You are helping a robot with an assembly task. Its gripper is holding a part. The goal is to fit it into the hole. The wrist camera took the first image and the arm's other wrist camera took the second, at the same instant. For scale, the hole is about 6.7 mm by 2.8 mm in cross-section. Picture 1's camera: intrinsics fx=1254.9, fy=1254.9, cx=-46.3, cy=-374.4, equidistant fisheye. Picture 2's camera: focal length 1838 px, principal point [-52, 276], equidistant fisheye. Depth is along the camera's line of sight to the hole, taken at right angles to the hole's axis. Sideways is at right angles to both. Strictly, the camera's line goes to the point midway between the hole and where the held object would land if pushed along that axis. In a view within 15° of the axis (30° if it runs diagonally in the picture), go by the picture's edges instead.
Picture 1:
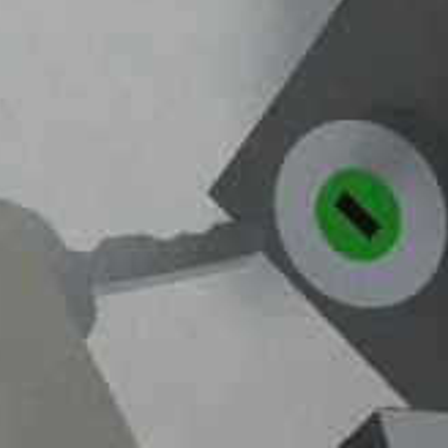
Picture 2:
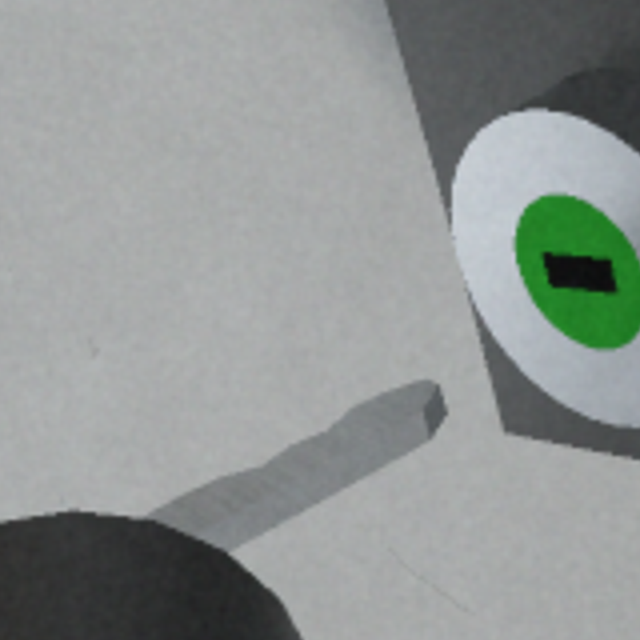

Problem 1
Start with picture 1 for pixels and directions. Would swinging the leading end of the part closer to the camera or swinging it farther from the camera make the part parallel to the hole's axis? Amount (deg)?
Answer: 5° farther
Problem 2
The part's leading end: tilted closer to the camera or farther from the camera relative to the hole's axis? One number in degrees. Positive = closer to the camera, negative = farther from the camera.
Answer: +5
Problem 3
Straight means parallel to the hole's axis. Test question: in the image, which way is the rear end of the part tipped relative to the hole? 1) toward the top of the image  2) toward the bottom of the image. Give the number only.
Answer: 1
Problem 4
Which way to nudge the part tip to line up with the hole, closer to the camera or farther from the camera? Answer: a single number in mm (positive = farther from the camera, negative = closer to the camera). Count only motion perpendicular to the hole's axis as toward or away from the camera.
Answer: -6.3
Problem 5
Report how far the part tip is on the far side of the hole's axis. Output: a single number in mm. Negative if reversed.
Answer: +6.3
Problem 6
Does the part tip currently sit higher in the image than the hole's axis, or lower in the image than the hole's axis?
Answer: Higher
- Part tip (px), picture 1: [255, 237]
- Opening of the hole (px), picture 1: [357, 215]
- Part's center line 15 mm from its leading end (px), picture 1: [159, 256]
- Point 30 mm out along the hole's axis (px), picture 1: [208, 294]
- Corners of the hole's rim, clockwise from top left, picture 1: [345, 190], [381, 226], [369, 240], [333, 204]
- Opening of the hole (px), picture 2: [580, 272]
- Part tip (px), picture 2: [436, 395]
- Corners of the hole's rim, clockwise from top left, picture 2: [541, 251], [611, 258], [619, 294], [550, 286]
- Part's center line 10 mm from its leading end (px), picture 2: [321, 459]
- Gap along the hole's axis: 11.5 mm
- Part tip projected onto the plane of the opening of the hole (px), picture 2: [538, 324]
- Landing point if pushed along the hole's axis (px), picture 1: [308, 210]
